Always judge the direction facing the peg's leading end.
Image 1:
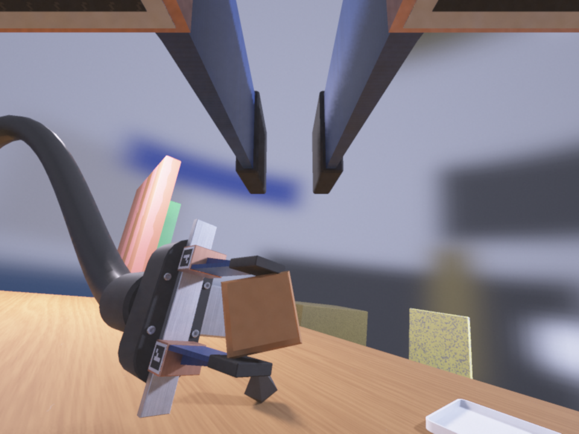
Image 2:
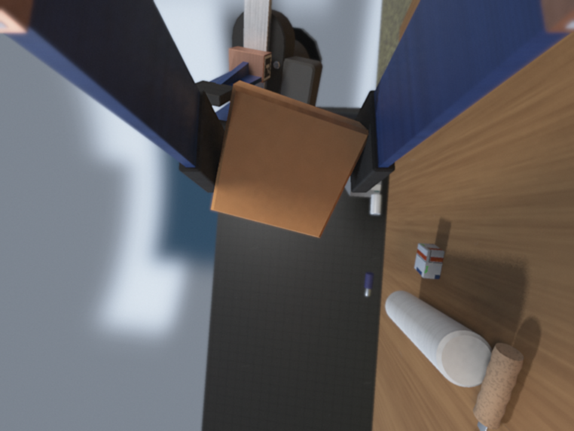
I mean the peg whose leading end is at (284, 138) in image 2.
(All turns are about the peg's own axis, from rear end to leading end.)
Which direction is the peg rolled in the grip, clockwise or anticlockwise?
anticlockwise
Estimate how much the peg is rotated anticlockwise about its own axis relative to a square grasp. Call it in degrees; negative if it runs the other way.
+18
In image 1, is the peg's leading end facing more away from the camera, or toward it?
toward
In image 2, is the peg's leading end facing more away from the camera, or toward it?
away
